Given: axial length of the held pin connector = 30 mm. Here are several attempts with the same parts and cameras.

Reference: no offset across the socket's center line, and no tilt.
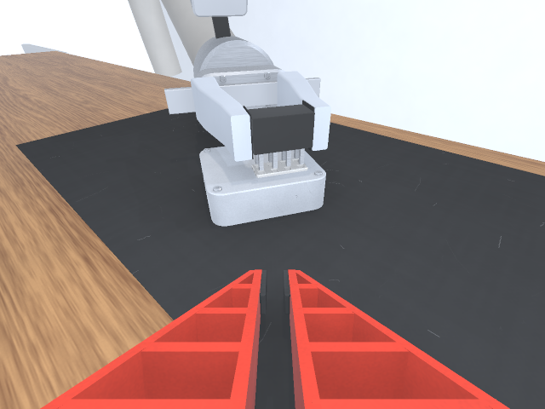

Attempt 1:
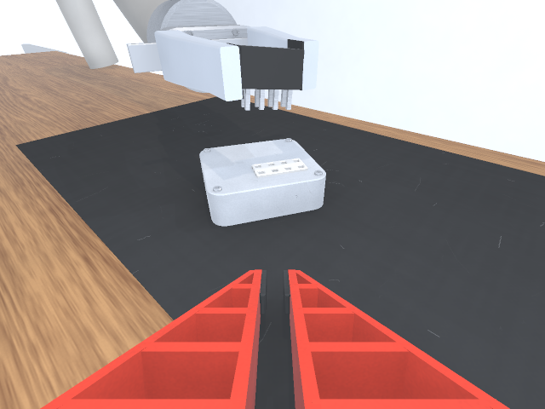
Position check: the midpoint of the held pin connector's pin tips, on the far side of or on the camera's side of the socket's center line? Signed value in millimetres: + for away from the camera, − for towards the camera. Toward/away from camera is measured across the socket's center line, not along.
13.6
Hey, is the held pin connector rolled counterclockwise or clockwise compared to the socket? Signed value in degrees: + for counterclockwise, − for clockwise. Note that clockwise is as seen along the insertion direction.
3
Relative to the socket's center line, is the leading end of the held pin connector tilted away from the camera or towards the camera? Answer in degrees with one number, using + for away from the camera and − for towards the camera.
-5
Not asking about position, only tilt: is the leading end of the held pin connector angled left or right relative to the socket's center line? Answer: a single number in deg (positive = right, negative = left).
-4
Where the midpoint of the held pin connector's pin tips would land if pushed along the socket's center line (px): (267, 156)

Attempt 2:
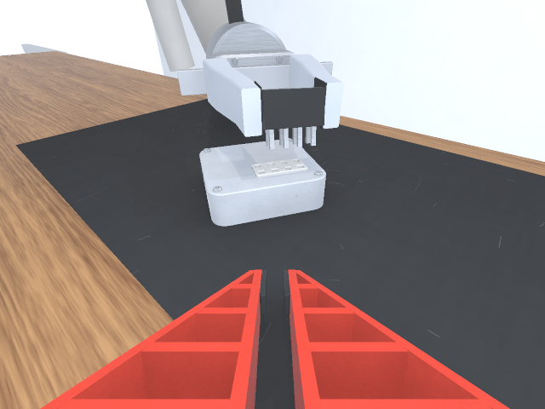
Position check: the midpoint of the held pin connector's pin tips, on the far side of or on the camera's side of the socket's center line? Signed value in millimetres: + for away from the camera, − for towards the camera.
2.6
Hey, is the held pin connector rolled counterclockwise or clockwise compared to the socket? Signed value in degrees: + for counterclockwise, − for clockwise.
-2
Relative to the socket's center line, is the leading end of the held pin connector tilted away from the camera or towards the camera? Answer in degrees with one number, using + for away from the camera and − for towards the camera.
-11
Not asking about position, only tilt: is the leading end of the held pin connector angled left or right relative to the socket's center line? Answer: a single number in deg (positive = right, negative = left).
2
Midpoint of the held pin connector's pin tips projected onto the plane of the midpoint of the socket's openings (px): (290, 164)

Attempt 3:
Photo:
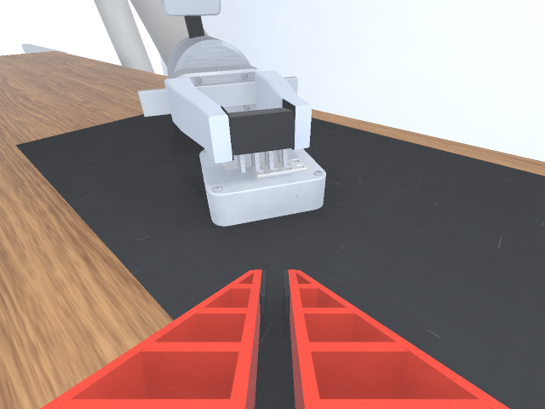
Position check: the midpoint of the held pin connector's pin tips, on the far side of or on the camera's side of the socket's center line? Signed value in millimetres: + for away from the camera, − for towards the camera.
-4.6
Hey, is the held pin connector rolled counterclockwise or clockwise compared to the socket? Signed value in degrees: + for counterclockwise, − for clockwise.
-1
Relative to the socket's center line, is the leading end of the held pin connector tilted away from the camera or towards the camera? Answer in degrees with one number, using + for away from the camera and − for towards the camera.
-9
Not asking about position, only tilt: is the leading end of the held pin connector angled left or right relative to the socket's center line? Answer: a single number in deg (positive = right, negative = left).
3
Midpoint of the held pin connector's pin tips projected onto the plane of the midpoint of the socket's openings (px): (262, 170)

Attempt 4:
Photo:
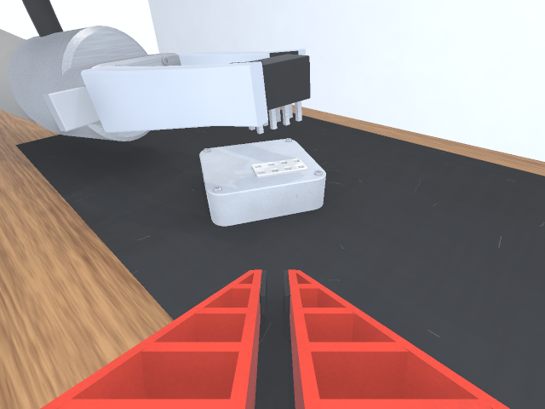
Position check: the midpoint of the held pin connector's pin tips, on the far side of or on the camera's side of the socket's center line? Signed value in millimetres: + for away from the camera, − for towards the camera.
-4.9
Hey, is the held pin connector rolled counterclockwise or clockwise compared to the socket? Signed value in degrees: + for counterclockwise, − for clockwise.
18
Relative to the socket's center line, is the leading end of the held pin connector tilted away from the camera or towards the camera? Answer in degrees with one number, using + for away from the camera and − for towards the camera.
0
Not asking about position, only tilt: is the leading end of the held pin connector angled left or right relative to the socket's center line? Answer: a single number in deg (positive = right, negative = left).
5
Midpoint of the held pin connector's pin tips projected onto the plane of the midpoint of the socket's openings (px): (276, 169)

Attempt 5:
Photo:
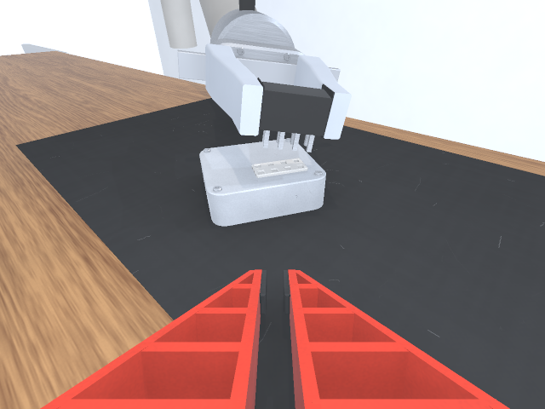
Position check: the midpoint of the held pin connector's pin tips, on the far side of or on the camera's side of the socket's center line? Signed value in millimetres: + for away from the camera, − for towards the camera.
-1.4
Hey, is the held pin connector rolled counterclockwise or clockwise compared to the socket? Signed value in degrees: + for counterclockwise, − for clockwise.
-12
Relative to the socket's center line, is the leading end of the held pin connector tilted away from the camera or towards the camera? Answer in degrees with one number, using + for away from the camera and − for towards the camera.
1
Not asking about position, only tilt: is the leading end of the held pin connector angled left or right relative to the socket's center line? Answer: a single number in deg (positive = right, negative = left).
-9
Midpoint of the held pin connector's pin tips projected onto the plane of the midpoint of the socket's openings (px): (286, 167)

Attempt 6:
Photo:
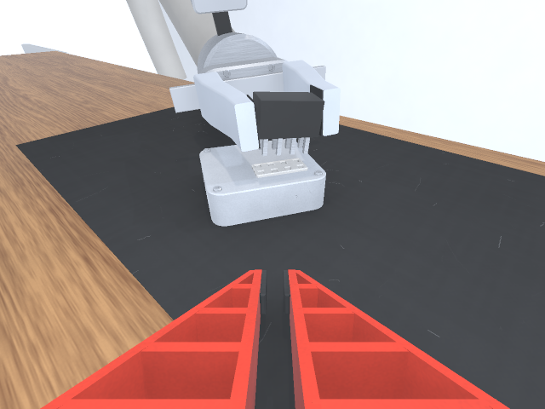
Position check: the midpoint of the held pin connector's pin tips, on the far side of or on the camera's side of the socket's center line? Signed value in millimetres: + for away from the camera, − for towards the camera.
0.7
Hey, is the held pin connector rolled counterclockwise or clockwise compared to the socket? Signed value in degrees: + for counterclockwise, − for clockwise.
0
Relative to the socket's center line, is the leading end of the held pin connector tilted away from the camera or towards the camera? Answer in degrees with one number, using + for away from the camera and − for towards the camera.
0
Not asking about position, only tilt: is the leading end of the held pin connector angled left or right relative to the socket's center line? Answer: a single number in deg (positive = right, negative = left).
-5
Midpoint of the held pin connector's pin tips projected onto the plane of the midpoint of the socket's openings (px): (282, 165)

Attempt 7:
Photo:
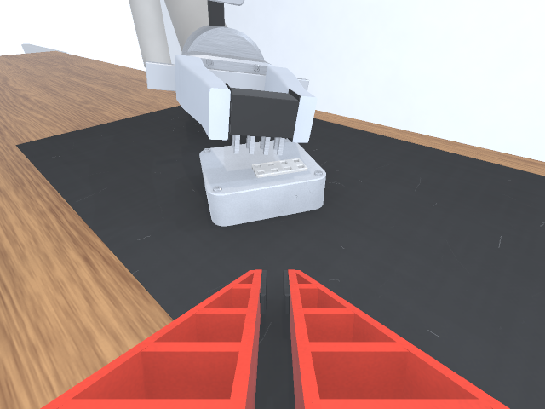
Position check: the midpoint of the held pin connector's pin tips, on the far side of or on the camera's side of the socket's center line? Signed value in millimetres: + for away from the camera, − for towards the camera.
-3.2
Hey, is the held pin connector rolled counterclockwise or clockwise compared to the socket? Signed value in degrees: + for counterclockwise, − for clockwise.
-2
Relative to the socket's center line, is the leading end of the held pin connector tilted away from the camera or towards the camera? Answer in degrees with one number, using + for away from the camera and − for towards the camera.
-3
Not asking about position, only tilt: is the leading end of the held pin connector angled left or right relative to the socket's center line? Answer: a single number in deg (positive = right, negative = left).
-9
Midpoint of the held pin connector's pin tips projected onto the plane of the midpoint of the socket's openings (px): (257, 169)
